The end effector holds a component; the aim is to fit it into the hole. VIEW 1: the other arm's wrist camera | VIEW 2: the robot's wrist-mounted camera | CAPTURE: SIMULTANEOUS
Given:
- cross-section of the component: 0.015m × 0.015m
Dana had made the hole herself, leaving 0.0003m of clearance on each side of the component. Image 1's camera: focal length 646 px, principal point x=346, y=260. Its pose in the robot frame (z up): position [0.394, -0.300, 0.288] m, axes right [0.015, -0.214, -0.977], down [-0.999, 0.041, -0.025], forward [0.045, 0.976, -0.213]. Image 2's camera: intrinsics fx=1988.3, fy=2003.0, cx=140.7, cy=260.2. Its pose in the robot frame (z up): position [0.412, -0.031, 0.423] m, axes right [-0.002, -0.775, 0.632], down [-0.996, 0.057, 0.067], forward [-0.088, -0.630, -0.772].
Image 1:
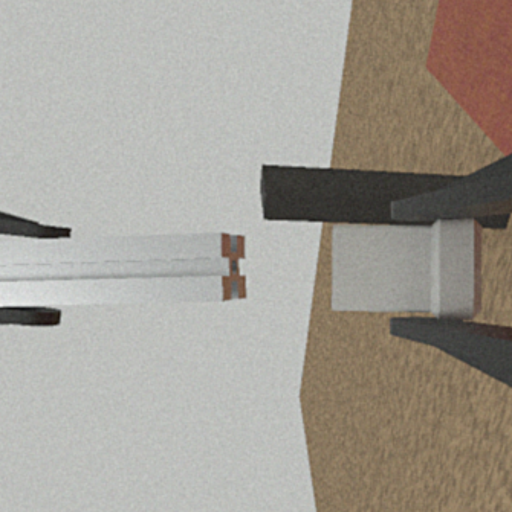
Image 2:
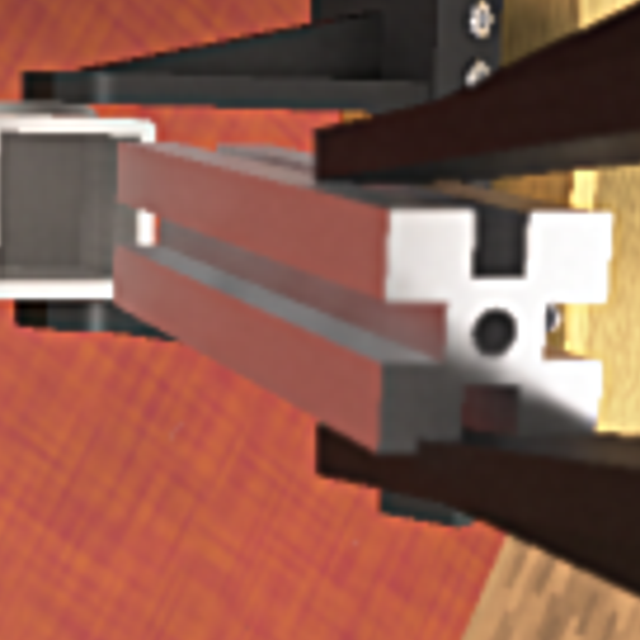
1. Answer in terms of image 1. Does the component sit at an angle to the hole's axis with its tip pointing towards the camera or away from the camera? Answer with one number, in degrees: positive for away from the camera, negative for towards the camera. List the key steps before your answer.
Tip at x=234, y=266
50 mm back along its center line: x=38, y=272
If it were straight, that would be at x=29, y=264
The difference has a component of 9.0 px away from the camera
At about 2.54 px/mm, that's 9.0 / 2.54 = 3.5 mm
Its rear end leans asin(3.5 / 50) = 4° that way, so its tip points towards the camera
Answer: -4
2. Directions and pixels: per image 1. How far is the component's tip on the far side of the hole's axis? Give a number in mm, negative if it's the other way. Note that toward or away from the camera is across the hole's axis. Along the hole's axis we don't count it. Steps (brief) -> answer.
Image 1: tip at x=234, y=266, hole at x=338, y=267
Image 2: tip at x=192, y=223, hole at x=69, y=208
Let g be the gap along the axis, d the offset away from image 1's camera, and s the offset downward in image 1
s ≈ 0.0 mm
In image 1 it looks 23.6 mm out along the axis: 0.99 g - 0.14 d = 23.6
In image 2 it looks 11.6 mm out along the axis: 0.31 g - 0.94 d + 0.16 s = 11.6
Solving: g = 23.2 mm, d = -4.7 mm
Answer: -4.7
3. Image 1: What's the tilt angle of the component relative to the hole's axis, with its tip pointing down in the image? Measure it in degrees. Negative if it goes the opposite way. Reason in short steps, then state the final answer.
Tip at x=234, y=266
50 mm back along its center line: x=38, y=272
If it were straight, that would be at x=29, y=264
The difference has a component of 8.2 px down in the image
At about 4.17 px/mm, that's 8.2 / 4.17 = 2.0 mm
Its rear end leans asin(2.0 / 50) = 2° that way, so its tip points up in the image
Answer: -2
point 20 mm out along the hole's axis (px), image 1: x=253, y=266
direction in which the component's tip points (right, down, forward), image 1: [0.98, -0.03, -0.20]
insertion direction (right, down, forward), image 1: [0.99, 0.01, -0.13]
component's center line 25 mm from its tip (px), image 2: x=281, y=255
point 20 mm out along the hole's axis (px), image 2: x=133, y=220
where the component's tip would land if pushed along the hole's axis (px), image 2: x=113, y=209
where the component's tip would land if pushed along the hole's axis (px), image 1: x=335, y=267
